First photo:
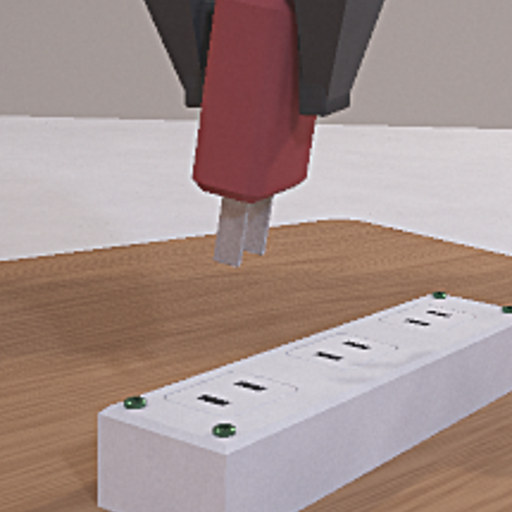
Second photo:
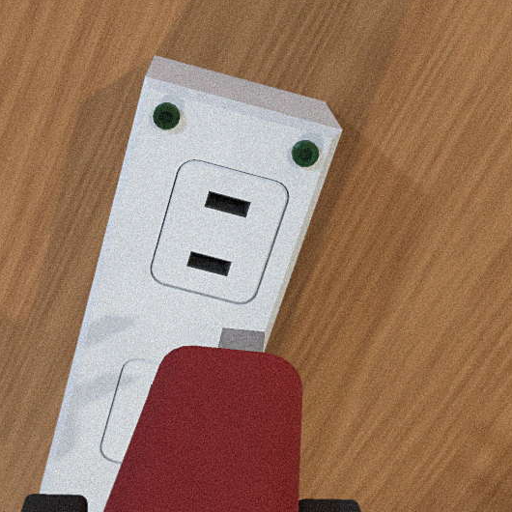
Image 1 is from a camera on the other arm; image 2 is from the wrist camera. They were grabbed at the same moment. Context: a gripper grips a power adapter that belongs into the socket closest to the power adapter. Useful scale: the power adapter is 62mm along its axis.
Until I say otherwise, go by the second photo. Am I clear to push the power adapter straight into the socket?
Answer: No. Swing the power adapter's tail end 8° to the right and 2° away from the viewer, pivoting on its tip. Twist it 15° clockwise, as seen from its tail end. Shift the power adapter 3.1 mm to the left and 9.3 mm toward the viewer. Then push it straight in.

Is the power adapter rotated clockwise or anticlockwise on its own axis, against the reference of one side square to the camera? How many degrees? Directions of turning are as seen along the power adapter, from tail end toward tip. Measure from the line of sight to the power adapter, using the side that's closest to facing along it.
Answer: 7° anticlockwise
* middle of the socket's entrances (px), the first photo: (232, 393)
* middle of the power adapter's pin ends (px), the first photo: (239, 258)
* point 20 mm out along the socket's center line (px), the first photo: (234, 309)
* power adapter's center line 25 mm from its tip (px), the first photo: (254, 155)
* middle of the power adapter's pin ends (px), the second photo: (242, 369)
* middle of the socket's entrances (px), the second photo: (218, 234)
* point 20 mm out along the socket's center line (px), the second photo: (218, 285)
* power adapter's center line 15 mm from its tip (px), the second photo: (231, 431)
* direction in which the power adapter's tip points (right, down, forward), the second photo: [0.18, -0.28, 0.94]
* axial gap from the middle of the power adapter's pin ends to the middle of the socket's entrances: 29.8 mm
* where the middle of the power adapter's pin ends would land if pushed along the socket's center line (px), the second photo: (236, 278)
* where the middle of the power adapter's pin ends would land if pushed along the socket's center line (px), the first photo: (235, 379)
